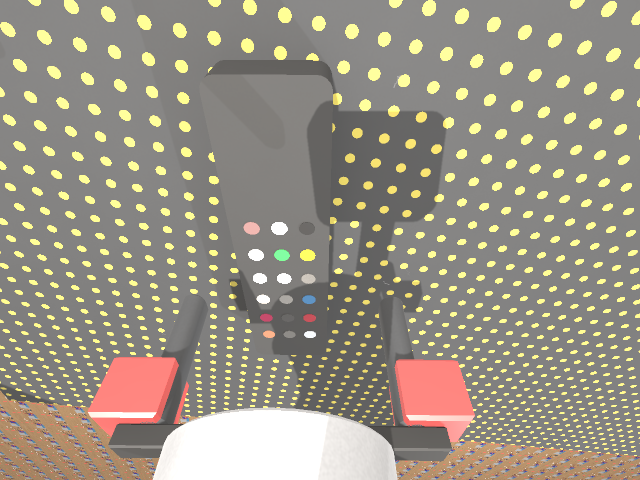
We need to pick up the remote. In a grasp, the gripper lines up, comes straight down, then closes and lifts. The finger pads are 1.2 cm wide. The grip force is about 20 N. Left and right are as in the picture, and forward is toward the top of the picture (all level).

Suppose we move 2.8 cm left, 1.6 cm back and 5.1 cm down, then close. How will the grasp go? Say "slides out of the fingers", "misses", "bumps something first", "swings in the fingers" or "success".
bumps something first
